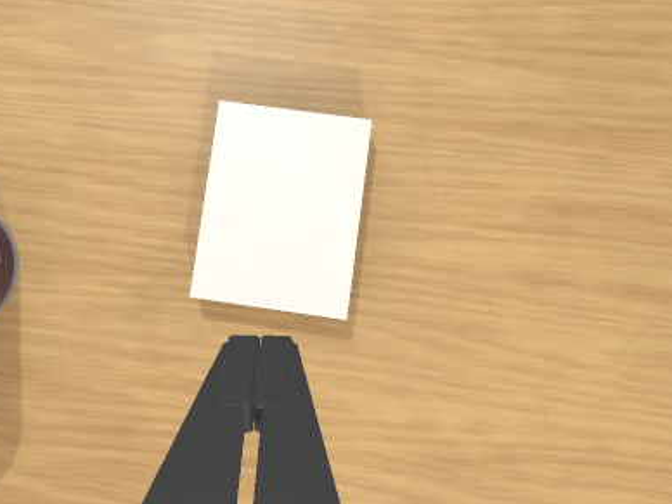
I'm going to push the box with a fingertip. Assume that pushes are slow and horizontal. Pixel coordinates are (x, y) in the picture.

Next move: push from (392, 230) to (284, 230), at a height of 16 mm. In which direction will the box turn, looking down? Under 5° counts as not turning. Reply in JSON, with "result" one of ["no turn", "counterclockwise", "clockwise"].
{"result": "clockwise"}
